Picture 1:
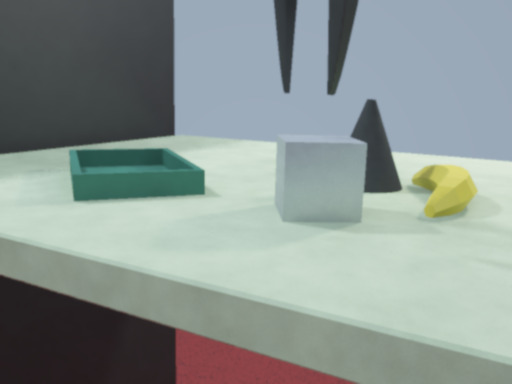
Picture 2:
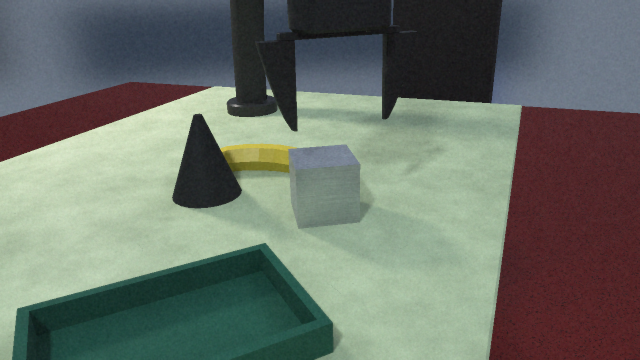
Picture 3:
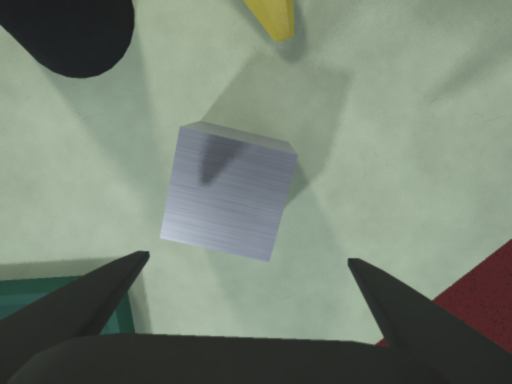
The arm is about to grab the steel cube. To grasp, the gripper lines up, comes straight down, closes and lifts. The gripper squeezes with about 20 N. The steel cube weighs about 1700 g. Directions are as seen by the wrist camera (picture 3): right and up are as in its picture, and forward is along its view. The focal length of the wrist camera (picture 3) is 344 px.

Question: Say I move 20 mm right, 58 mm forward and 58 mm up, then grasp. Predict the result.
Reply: A finger hits the steel cube on the way in.
